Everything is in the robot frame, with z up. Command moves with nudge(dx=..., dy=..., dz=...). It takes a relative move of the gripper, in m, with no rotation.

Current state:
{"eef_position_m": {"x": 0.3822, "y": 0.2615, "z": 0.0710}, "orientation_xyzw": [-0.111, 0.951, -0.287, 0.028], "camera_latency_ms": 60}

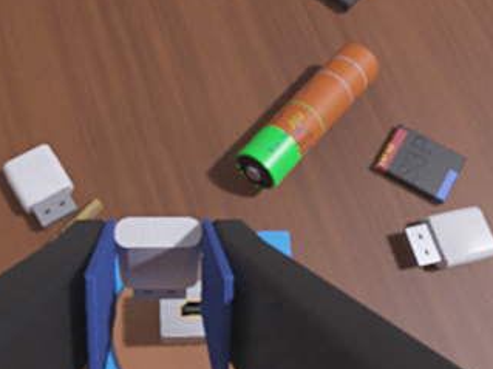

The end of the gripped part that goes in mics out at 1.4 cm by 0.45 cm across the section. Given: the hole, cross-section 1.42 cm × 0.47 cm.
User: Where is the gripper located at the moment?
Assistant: {"x": 0.3822, "y": 0.2615, "z": 0.0710}
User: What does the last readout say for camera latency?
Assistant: 60 ms
